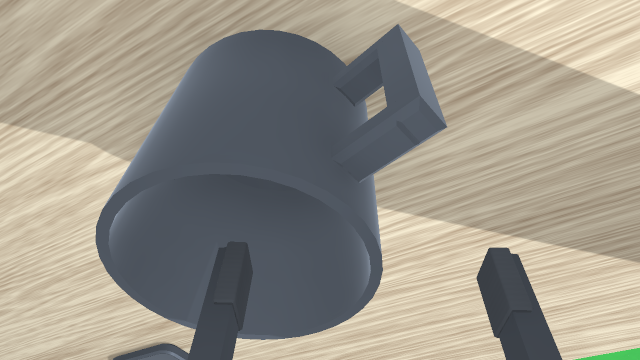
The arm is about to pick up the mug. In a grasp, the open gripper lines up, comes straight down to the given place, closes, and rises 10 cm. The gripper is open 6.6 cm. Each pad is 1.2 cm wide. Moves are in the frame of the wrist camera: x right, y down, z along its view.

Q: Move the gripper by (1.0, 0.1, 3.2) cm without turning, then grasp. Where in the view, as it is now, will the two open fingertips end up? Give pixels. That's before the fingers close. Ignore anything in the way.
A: (292, 243) and (473, 247)

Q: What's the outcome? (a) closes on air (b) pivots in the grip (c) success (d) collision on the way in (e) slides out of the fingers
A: c

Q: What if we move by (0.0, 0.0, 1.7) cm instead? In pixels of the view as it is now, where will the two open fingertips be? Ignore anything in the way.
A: (259, 247) and (460, 252)

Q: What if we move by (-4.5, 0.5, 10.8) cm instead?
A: (202, 229) and (321, 232)

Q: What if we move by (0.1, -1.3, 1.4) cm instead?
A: (260, 209) and (466, 213)

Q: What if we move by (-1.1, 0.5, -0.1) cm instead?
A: (210, 275) and (442, 281)

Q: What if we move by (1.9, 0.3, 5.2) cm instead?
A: (317, 240) and (477, 243)

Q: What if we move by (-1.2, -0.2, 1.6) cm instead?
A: (223, 242) and (425, 246)

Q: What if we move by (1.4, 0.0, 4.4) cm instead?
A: (304, 236) and (472, 239)
